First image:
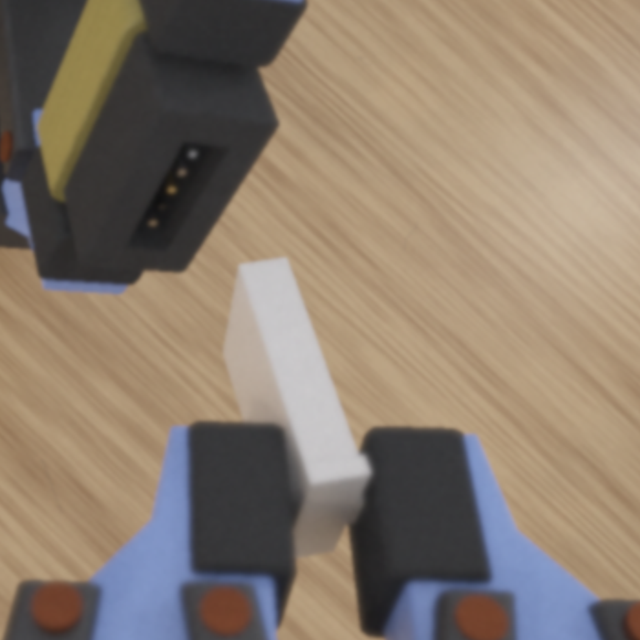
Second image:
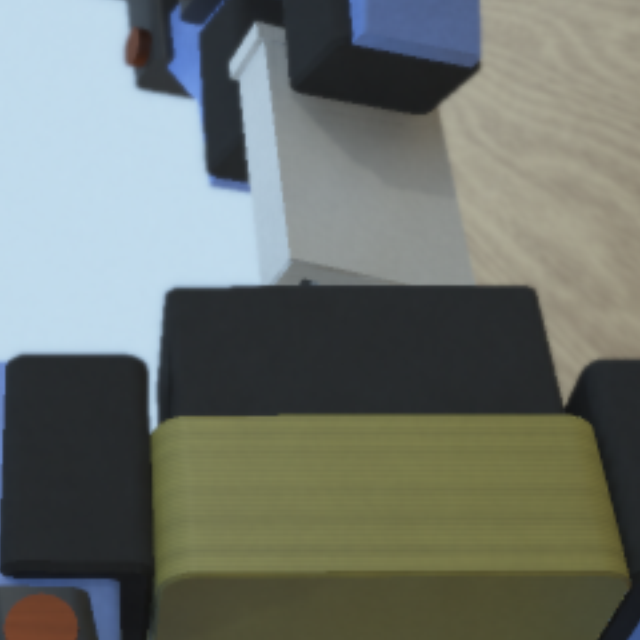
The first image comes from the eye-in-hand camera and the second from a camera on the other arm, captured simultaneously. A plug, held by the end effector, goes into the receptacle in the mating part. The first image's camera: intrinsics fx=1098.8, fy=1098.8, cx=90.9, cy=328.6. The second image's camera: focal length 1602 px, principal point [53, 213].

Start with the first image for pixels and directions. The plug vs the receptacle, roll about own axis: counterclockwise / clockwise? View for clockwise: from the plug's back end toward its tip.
counterclockwise
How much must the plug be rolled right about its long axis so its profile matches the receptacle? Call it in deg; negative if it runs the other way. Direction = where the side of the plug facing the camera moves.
20
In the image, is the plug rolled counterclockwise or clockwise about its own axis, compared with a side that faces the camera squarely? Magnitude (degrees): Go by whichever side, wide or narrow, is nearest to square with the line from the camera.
17° clockwise
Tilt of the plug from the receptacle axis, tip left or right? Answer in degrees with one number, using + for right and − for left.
0
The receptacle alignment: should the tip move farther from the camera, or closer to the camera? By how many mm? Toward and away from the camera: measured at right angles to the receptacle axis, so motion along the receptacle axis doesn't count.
10 mm closer
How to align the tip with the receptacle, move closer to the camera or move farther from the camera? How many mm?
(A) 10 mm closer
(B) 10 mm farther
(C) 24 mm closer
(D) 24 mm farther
A
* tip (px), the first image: [252, 305]
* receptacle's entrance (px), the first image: [174, 199]
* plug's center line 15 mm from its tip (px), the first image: [288, 415]
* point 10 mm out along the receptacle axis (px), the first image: [195, 267]
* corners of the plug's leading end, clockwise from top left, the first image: [238, 263], [285, 255], [264, 343], [222, 350]
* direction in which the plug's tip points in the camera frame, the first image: [-0.19, -0.82, 0.55]
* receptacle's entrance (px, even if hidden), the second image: [338, 340]
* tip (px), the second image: [370, 299]
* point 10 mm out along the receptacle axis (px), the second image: [323, 237]
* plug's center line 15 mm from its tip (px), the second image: [349, 166]
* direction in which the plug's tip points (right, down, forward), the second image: [0.00, 0.78, -0.63]
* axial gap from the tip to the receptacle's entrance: 11 mm
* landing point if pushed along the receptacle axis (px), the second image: [387, 407]
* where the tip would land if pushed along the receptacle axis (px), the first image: [228, 235]
